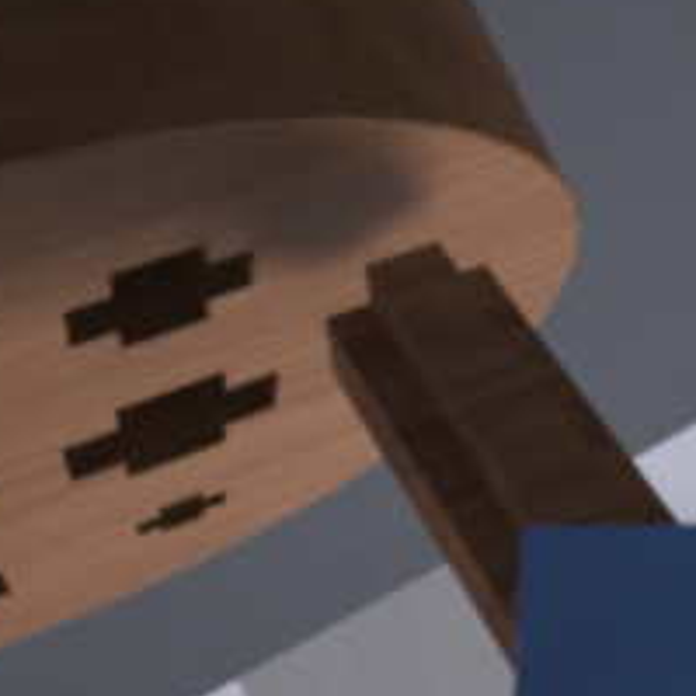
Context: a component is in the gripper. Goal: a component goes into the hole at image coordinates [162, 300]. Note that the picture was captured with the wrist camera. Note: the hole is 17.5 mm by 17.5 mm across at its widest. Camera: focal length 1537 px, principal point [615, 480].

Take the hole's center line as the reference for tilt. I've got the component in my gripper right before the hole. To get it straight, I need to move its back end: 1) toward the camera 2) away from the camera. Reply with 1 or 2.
2
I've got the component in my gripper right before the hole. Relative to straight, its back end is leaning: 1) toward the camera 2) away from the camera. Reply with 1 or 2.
1
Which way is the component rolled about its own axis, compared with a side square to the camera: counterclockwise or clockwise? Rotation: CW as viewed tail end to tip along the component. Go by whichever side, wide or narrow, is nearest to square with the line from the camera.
Clockwise
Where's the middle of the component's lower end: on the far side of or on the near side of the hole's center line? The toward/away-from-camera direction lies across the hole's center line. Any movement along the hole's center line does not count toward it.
Far side
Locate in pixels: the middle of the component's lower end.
[407, 316]
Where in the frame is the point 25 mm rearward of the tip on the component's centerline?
[527, 493]
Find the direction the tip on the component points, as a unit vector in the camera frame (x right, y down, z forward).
[-0.48, -0.66, 0.58]
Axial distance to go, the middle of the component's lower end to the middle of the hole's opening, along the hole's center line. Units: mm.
9.8 mm
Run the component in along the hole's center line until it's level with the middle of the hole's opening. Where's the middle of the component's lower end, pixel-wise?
[363, 226]
